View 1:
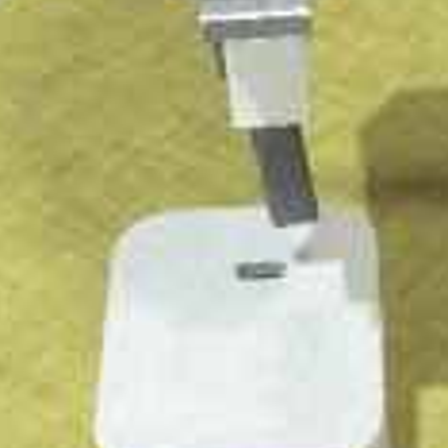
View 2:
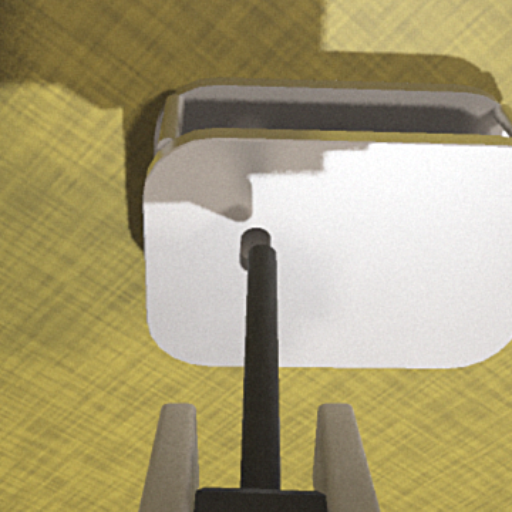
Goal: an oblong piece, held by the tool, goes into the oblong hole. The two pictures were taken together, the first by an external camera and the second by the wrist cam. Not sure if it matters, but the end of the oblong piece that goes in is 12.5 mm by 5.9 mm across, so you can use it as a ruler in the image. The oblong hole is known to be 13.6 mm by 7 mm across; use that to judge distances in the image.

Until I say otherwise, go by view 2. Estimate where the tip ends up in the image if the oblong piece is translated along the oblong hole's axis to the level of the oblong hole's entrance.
(258,215)

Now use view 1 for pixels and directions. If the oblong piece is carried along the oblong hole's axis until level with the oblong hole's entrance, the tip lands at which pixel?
(301,268)

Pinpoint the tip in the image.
(295,218)

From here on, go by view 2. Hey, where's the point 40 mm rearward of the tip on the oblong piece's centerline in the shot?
(260,471)

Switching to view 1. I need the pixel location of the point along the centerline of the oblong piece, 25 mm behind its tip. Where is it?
(276,134)

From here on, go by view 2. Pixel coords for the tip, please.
(262,266)

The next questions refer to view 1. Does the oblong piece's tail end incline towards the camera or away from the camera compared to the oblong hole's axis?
away

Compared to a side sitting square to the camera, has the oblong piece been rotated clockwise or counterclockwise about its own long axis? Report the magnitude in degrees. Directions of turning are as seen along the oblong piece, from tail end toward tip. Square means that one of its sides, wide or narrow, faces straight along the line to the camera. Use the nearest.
Hard to tell from this view: probably between 28° clockwise and 1° counterclockwise. I'd look again from closer, or from another side.

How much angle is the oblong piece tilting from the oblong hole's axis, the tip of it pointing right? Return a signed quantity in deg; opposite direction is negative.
5

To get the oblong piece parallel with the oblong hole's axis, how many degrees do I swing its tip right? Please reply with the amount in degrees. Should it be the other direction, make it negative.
-5

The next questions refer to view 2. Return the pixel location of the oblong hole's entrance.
(255,250)

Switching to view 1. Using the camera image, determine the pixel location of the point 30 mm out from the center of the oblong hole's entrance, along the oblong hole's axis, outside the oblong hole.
(248,177)

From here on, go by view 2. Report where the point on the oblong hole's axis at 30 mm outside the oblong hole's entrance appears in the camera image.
(262,357)

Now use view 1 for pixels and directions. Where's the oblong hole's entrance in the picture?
(261,269)

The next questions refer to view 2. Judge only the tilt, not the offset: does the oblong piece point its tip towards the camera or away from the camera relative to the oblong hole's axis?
towards
